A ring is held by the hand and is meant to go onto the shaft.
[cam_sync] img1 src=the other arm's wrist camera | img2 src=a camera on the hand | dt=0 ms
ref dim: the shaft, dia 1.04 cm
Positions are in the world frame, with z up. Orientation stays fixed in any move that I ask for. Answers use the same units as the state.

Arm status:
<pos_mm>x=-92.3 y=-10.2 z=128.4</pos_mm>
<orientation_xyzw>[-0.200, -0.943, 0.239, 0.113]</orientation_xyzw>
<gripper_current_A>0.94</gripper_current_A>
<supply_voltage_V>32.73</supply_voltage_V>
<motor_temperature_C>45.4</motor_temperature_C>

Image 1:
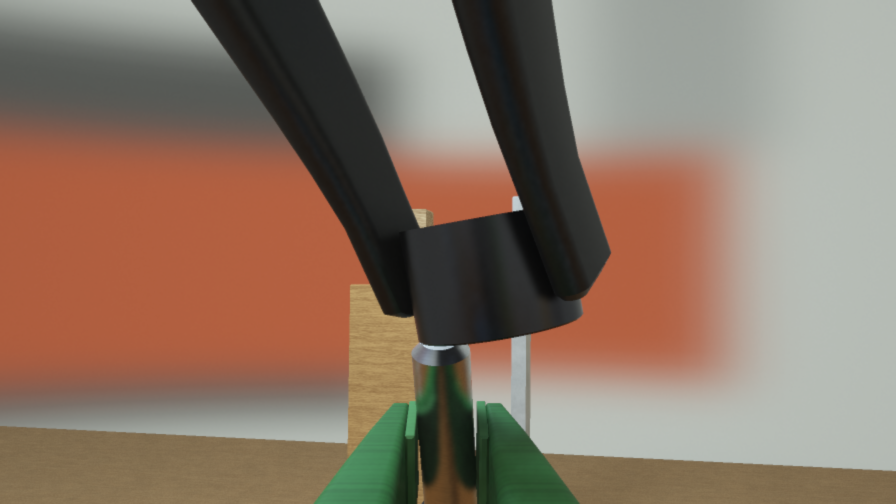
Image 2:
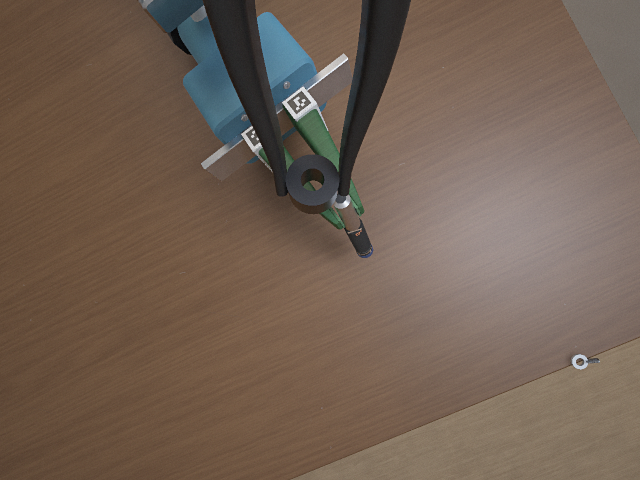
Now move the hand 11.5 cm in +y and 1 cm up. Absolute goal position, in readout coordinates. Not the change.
x=-92.3 y=104.8 z=138.4
